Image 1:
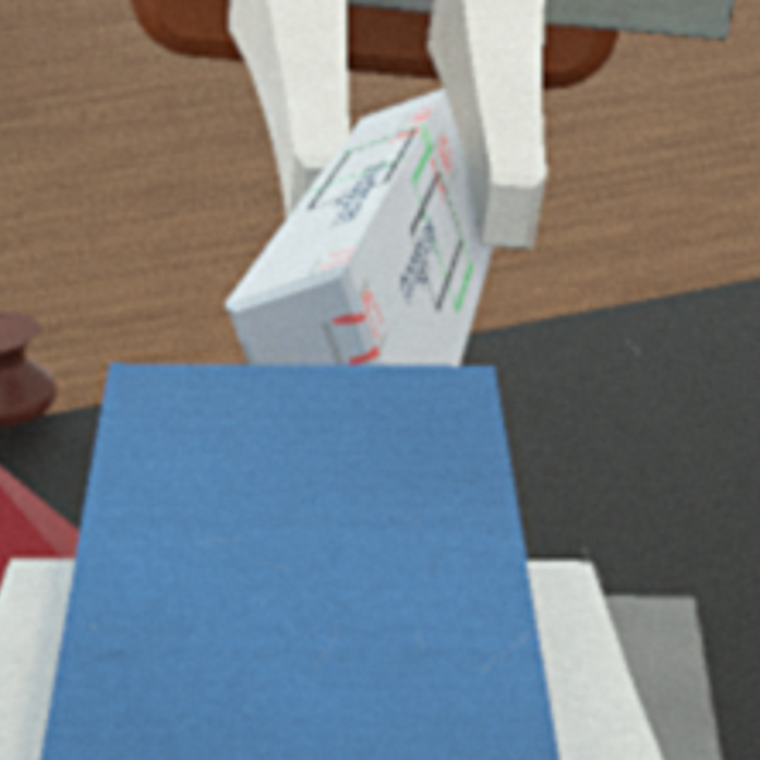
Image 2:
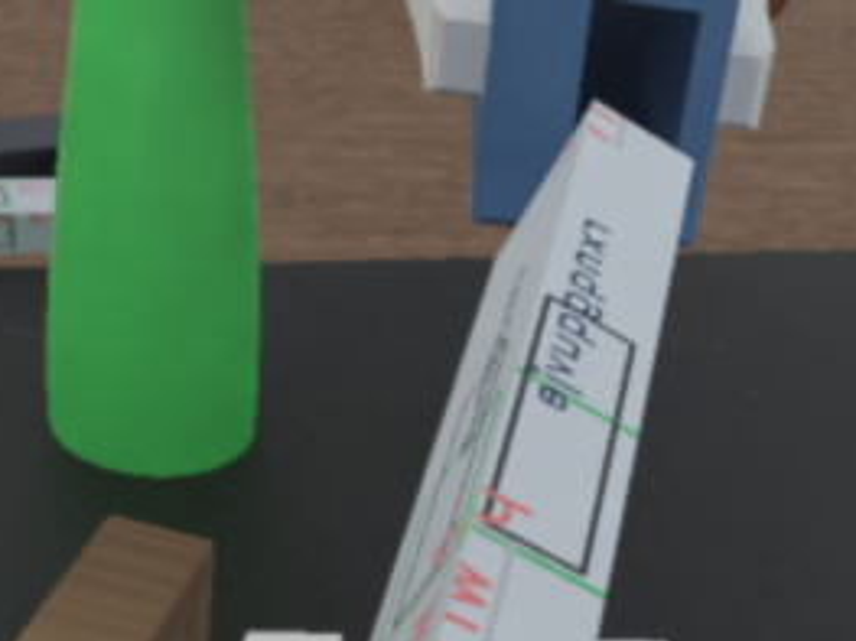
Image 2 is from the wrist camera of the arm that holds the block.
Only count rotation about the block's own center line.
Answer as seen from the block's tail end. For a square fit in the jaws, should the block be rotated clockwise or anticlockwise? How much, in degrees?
Anticlockwise, 26 degrees
